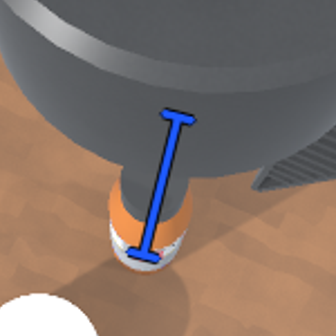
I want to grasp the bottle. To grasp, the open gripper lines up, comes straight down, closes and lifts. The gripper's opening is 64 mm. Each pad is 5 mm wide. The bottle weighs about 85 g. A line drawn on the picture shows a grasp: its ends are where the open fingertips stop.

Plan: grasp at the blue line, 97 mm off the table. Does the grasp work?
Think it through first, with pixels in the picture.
Open fingertips: (143, 255) and (178, 117)
Way in: clear.
The fingers overlap it by 20 mm from their tips.
Width at the pads: 28 mm
Once gripped, the pads press on it head-on.
Weight: about 85 g
Center of mass: (148, 219), 3 mm horizontally from the middle of where it's gripped
The pads can hold that.
Answer: Yes.
